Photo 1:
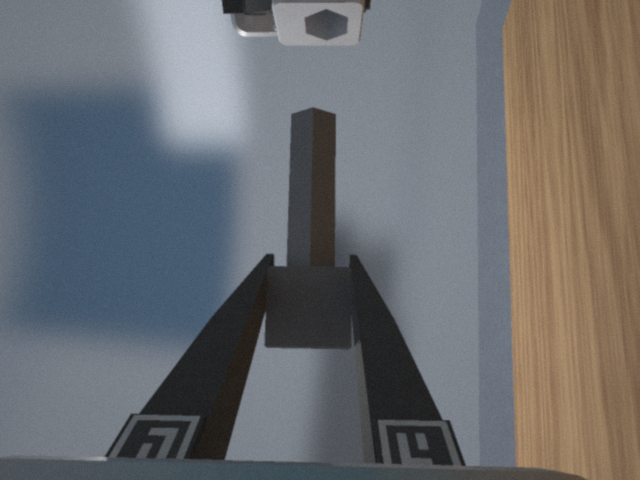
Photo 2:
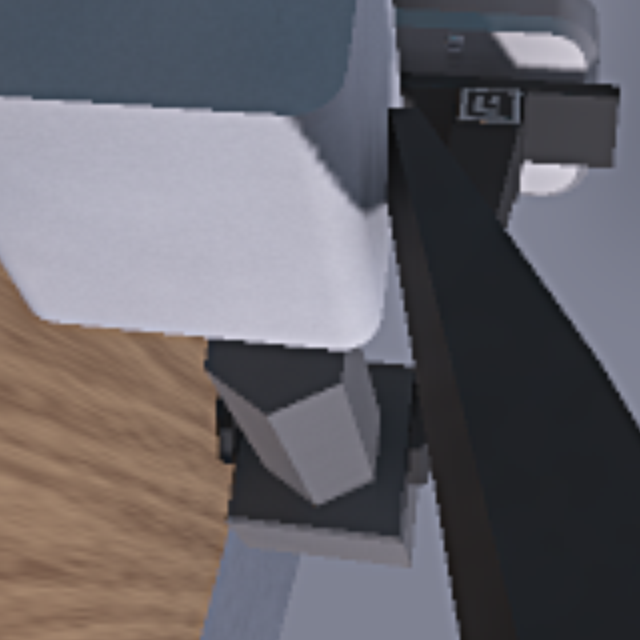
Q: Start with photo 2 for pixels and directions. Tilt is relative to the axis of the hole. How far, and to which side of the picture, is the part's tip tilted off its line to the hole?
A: 2° to the left
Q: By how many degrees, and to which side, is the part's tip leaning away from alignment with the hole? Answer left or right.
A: 2 degrees, left
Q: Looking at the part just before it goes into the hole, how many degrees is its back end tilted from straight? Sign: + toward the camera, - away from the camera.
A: -5°
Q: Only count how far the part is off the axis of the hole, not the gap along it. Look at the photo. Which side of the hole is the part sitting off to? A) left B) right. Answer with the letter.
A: B
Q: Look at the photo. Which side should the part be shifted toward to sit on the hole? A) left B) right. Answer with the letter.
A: A
